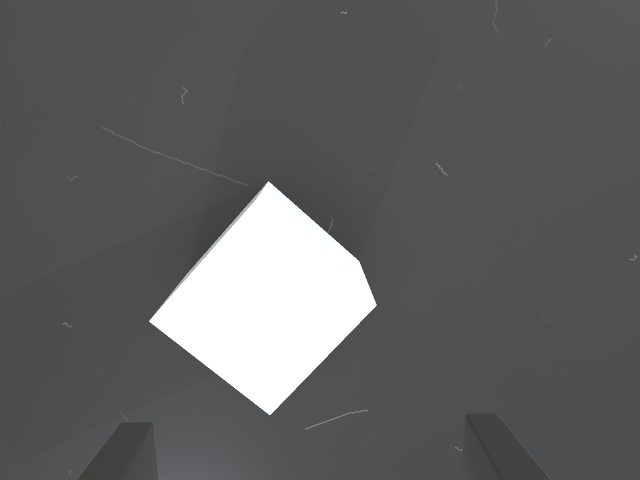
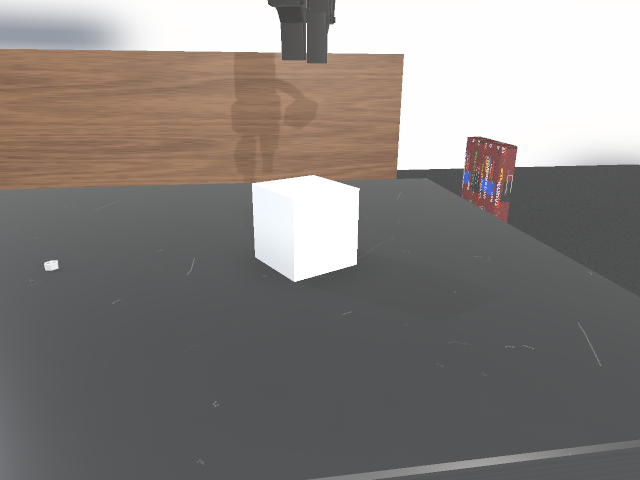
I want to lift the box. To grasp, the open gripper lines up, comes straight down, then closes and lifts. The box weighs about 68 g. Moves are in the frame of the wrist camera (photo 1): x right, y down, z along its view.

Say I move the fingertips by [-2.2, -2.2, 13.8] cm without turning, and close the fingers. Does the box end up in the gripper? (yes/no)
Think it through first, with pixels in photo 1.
Open fingertips: [204, 286] and [336, 284]
Their height above the table: 2.2 cm
Way in: a finger hits the box at [182, 339].
Answer: no

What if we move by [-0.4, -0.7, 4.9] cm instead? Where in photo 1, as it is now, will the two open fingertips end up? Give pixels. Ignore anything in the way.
[197, 360] and [405, 355]
